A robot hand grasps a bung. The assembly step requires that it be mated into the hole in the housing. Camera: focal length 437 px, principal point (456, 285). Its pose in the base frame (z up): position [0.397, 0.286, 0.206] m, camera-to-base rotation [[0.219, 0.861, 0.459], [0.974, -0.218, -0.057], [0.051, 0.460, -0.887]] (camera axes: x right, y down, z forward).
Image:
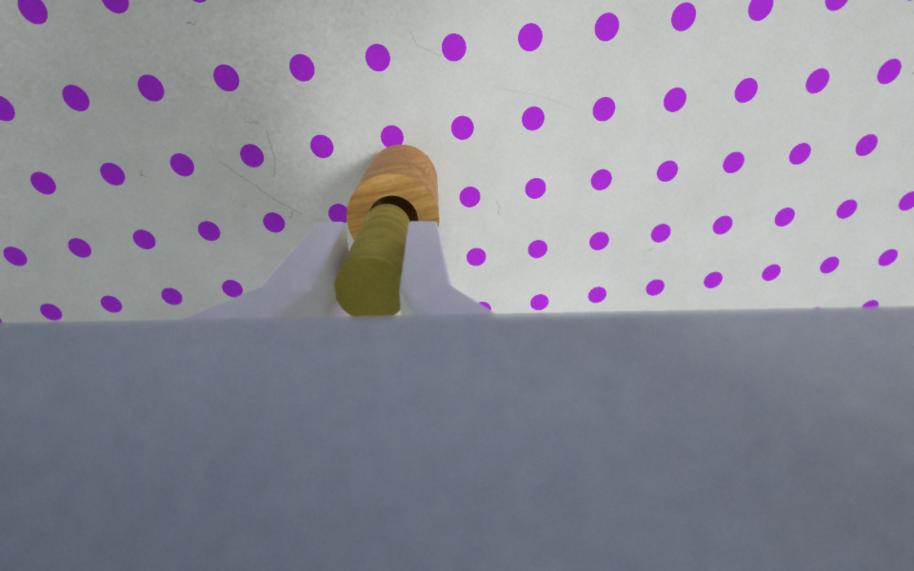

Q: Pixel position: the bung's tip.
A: (387, 225)
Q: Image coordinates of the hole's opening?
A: (393, 220)
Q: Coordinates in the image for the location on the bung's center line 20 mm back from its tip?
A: (379, 256)
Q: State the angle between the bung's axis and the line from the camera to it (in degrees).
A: 20 deg
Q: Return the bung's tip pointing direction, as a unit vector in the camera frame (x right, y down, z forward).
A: [-0.05, -0.46, 0.89]
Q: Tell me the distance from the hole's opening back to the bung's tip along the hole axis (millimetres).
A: 4.8 mm
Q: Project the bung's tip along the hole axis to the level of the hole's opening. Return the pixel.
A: (389, 219)
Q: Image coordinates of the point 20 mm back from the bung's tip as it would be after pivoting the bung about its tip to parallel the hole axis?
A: (379, 256)
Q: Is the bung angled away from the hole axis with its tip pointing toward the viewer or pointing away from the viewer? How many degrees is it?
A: 0 deg
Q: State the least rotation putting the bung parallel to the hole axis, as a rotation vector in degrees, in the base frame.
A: [0, 0, 0]
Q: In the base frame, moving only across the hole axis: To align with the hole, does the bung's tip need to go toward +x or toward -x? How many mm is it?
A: +x, 0.3 mm
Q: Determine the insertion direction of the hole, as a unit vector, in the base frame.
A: [0.00, 0.00, -1.00]
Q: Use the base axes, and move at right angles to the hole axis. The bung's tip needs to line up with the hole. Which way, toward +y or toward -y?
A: +y
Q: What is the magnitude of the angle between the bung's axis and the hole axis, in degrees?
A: 0 deg
